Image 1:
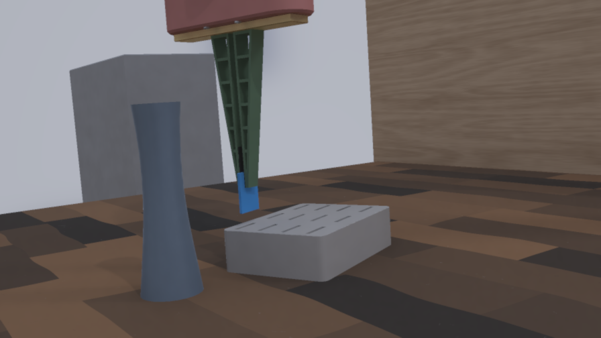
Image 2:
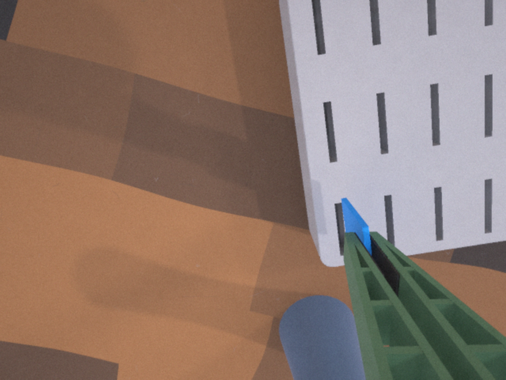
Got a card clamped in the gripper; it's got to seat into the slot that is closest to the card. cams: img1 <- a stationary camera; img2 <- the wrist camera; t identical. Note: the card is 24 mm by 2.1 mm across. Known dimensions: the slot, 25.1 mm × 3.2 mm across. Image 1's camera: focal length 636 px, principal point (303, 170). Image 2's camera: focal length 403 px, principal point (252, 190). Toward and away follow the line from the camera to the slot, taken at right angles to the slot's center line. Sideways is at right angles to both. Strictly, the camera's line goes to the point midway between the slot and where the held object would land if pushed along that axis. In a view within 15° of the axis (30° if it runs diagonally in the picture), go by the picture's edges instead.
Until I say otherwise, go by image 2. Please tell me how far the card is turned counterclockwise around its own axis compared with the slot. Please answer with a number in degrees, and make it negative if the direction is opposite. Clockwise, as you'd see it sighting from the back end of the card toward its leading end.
1
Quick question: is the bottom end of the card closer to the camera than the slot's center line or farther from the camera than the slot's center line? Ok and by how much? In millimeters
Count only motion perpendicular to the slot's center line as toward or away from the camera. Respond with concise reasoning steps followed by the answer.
Image 2: leading end at (347, 225), slot at (341, 229)
Image 1: leading end at (249, 211), slot at (245, 226)
Let g be the gap along the axis, d the offset away from image 2's camera, and s the offset to the right in image 2
s ≈ 3.2 mm
In image 2 it looks -0.4 mm out along the axis: 0.43 g + 0.9 d - 0.02 s = -0.4
In image 1 it looks 11.5 mm out along the axis: 0.98 g - 0.18 d - 0.04 s = 11.5
Solving: g = 10.8 mm, d = -5.6 mm
Answer: closer, 5.6 mm
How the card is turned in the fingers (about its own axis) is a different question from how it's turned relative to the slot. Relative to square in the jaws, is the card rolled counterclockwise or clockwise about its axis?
counterclockwise
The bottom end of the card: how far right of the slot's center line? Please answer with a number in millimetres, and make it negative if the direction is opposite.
3.2
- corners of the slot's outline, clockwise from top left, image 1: (234, 229), (252, 222), (256, 223), (237, 229)
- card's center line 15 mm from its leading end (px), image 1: (248, 192)
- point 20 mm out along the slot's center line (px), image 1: (243, 201)
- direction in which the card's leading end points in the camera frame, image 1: [0.06, 0.99, 0.10]
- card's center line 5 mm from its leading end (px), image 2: (350, 229)
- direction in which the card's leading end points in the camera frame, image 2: [-0.01, -0.28, 0.96]
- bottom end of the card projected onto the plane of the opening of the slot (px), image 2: (341, 216)
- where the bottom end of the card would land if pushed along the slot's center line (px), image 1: (250, 224)
